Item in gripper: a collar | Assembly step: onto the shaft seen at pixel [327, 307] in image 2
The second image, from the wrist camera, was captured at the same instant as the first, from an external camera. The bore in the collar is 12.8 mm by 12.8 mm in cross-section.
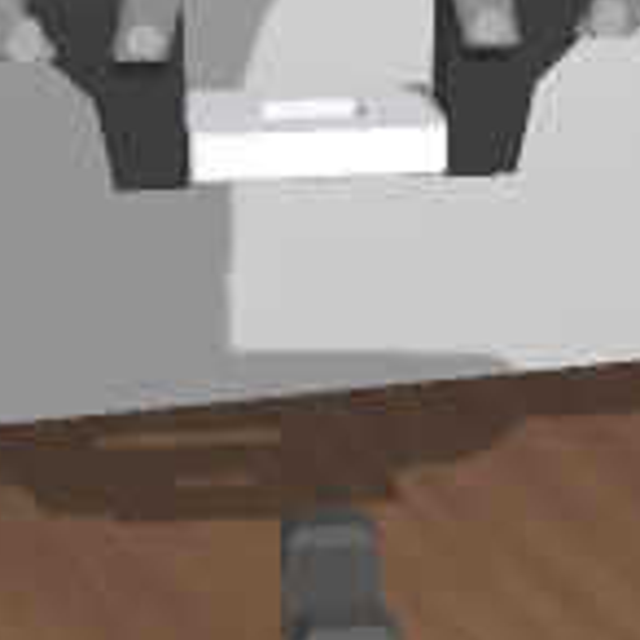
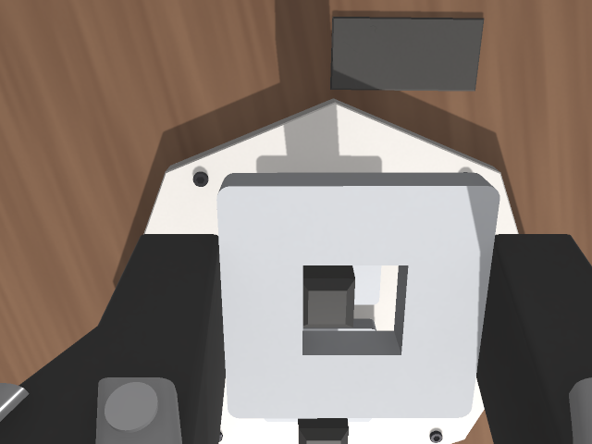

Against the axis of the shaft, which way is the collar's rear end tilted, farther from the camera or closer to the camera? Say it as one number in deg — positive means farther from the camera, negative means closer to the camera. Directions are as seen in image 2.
-0.2
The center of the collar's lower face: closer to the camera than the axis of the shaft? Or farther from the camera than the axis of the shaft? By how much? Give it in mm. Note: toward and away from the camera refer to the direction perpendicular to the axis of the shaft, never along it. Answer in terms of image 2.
26.1 mm closer
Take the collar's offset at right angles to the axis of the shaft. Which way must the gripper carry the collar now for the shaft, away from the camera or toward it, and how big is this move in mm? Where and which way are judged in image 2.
Away from the camera, 26.1 mm.
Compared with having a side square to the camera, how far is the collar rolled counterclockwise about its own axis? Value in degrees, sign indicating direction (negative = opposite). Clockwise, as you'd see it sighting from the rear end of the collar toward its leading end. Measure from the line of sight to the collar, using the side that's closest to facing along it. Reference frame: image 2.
-11.8
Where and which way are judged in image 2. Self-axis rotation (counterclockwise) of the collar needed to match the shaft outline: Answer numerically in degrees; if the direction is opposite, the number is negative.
-0.1
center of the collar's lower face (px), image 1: [312, 154]
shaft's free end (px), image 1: [328, 517]
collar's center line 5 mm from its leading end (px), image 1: [312, 115]
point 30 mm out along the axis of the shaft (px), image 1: [322, 286]
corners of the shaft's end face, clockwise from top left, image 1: [295, 509], [358, 506], [362, 525], [298, 527]
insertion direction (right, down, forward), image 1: [0.04, 0.91, 0.40]
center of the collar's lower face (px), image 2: [349, 289]
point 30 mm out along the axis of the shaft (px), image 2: [336, 395]
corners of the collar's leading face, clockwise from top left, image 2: [221, 172], [485, 171], [458, 390], [232, 390]
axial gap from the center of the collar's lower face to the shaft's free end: 41.4 mm
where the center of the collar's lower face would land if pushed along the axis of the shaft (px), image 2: [331, 193]
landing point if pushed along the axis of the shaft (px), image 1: [321, 461]
